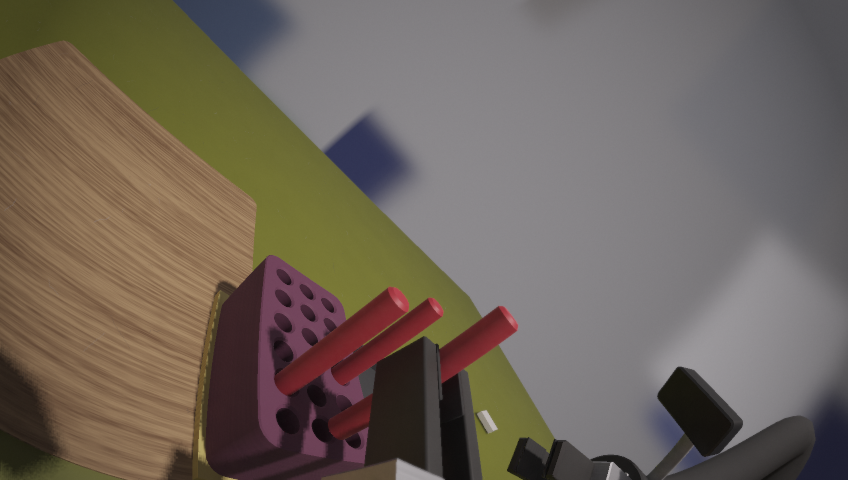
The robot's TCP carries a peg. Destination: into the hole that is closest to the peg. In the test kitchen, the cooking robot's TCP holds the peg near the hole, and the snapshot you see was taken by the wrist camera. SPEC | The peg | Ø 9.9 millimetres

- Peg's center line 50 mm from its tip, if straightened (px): (438, 367)
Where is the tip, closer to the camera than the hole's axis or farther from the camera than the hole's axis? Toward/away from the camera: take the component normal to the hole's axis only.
Farther
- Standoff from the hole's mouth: 3.4 mm
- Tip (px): (335, 429)
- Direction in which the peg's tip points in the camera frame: [-0.77, 0.62, 0.13]
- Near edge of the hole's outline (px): (316, 433)
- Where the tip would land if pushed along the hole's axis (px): (330, 432)
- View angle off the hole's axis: 49 degrees
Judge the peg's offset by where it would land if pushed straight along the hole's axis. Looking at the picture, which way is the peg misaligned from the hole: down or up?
Down
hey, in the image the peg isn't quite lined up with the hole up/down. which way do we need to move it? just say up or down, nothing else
up
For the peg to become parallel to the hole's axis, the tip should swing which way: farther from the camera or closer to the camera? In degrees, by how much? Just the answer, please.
0 degrees
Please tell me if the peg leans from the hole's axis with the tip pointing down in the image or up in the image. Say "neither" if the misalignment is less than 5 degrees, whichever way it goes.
neither
